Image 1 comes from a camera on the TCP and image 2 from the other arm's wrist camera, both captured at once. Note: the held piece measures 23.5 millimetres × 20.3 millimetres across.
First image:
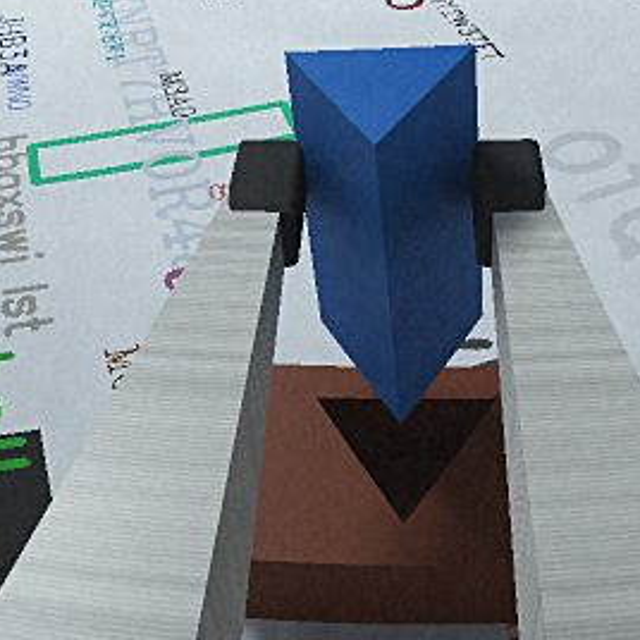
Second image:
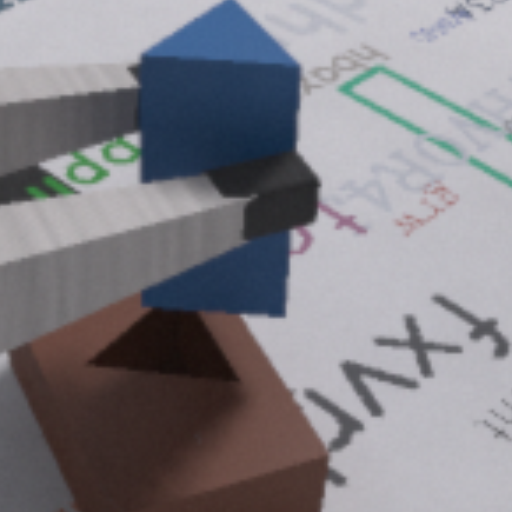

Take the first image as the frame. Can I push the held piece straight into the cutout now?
Not yet. Swing the held piece's top 3° right, pivoting on its tip. Move the held piece 8.7 mm toward the camera. Then slide it straight in.
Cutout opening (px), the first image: (405, 438)
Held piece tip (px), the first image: (401, 351)
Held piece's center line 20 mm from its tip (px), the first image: (392, 248)
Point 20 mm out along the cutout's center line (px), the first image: (403, 344)
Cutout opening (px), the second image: (168, 342)
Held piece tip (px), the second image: (217, 286)
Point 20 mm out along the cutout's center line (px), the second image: (171, 250)
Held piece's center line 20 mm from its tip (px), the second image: (220, 186)
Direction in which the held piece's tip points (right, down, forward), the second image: [0.05, 0.76, 0.65]
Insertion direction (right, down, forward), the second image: [0.04, 0.73, 0.69]
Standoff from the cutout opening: 9.3 mm
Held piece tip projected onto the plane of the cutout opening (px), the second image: (214, 327)
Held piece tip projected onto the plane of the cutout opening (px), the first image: (402, 393)
